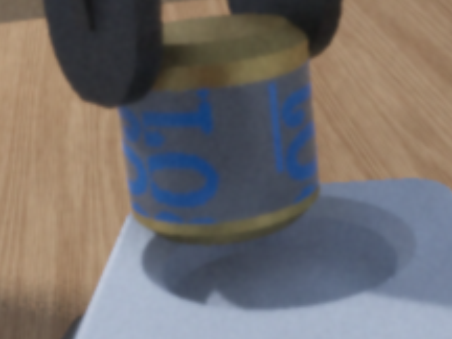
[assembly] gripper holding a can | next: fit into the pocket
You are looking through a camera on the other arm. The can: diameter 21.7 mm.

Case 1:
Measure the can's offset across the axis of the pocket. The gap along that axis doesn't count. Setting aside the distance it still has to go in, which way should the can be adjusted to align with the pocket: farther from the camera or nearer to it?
Nearer

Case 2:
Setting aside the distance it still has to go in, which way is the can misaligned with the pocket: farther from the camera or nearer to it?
Farther

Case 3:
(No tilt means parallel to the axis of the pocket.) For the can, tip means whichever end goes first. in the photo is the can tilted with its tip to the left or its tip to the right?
right

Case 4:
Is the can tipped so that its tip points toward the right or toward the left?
Its tip points toward the right.

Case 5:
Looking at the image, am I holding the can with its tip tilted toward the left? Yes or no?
No

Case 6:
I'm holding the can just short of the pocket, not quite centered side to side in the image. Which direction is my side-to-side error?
Leftward.
